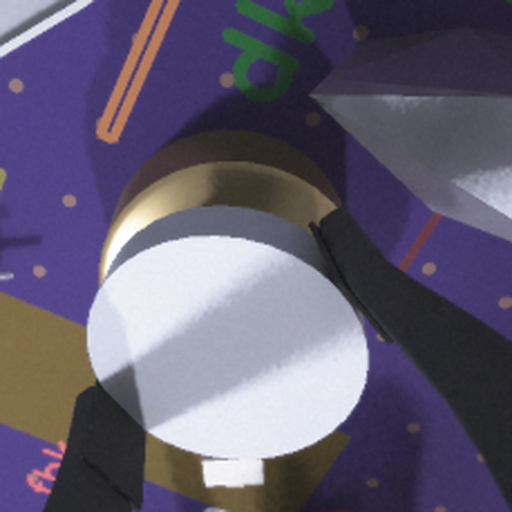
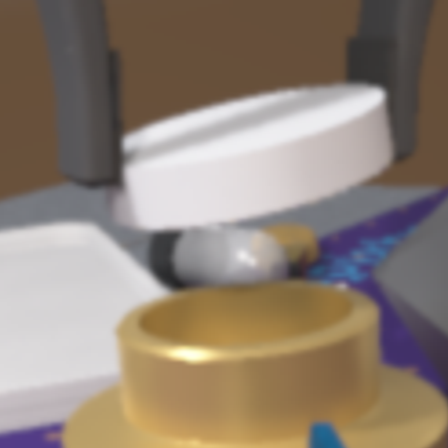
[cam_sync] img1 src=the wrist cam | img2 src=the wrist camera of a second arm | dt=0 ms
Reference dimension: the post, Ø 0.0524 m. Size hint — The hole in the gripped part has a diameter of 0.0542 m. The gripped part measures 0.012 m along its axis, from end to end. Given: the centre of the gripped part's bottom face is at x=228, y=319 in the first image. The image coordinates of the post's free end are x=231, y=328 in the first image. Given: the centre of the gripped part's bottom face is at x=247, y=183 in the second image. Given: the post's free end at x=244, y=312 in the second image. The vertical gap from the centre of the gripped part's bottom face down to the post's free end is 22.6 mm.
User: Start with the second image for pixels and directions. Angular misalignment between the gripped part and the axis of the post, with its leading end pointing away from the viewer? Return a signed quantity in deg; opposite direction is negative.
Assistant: 3

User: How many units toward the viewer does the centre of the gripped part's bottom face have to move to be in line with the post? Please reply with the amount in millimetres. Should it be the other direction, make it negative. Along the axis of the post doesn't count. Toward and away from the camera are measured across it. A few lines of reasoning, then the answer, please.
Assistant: The second image: leading end at x=247, y=183, post at x=244, y=312
The first image: leading end at x=228, y=319, post at x=231, y=328
Let g be the gap along the axis, d the offset away from the second image's camera, and s the offset to the right in the second image
s ≈ 2.4 mm
In the second image it looks 26.7 mm out along the axis: 0.96 g + 0.27 d = 26.7
In the first image it looks -2.1 mm out along the axis: 0.57 g - 0.81 d - 0.14 s = -2.1
Solving: g = 22.7 mm, d = 18.2 mm
Answer: 18.2
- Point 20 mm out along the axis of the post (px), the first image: x=233, y=378
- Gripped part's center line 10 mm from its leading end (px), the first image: x=223, y=349
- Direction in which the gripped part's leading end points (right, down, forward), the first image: [0.17, -0.41, 0.90]
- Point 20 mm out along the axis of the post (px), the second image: x=237, y=213
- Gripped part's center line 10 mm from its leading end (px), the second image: x=238, y=135
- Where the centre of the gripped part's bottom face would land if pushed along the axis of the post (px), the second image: x=254, y=288
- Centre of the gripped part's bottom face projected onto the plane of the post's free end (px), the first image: x=226, y=268

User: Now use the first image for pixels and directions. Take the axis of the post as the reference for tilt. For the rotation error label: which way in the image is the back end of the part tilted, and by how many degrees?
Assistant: Left, 6°

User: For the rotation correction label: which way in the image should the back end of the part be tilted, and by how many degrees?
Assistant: Right, 6°
